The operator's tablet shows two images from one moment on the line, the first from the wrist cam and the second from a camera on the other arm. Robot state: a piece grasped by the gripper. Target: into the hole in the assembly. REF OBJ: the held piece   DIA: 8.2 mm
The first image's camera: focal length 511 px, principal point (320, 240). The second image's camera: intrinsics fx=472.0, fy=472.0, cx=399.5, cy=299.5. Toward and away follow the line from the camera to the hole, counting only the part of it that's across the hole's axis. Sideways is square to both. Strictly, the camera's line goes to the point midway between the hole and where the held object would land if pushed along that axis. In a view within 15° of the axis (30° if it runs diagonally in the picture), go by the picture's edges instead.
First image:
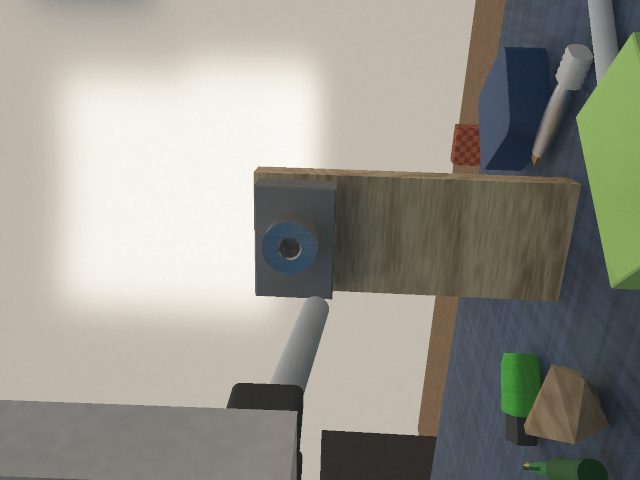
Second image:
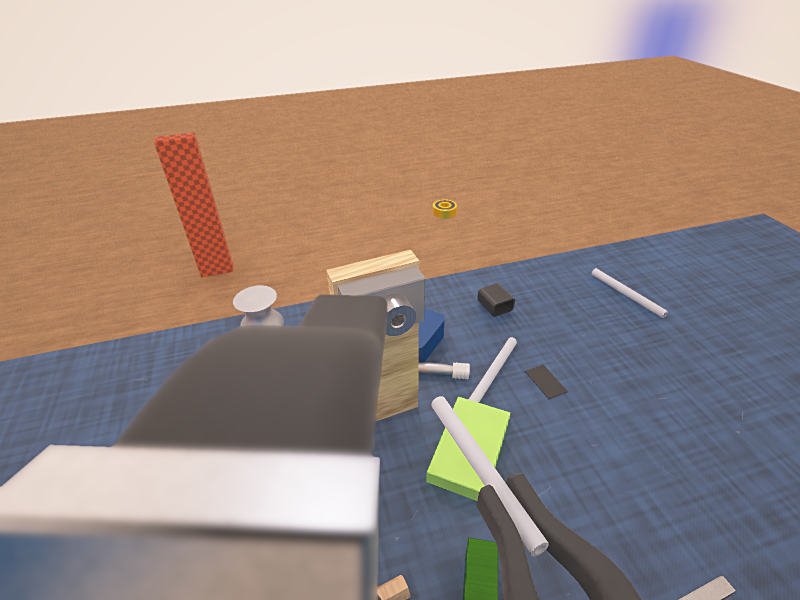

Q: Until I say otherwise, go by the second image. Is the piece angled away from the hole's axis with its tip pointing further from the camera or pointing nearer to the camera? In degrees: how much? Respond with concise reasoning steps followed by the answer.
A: If it were straight, the piece would be seen about 56° from end-on
It's seen about 52° from end-on
Its rear end leans 56 - 52 = 4° nearer to the camera, so its tip points further from the camera
Answer: Further, 4°
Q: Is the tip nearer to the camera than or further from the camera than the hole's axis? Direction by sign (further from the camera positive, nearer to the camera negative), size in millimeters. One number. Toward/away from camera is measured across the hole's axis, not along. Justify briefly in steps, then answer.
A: The second image: tip at (438, 402), hole at (398, 321)
The first image: tip at (315, 308), hole at (289, 248)
Let g be the gap along the axis, d the offset away from the second image's camera, and s the offset to the right in the second image
s ≈ -4.4 mm
In the second image it looks 47.3 mm out along the axis: 0.71 g + 0.7 d + 0.01 s = 47.3
In the first image it looks 15.1 mm out along the axis: 0.36 g - 0.56 d - 0.74 s = 15.1
Solving: g = 53.6 mm, d = 13.3 mm
Answer: 13.3
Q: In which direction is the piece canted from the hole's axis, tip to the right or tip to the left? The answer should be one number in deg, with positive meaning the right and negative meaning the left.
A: -3
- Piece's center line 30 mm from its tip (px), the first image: (297, 359)
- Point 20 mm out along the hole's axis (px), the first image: (283, 267)
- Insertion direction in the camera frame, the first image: [0.05, -0.33, 0.94]
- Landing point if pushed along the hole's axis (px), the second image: (400, 338)
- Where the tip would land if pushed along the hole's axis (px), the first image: (323, 248)
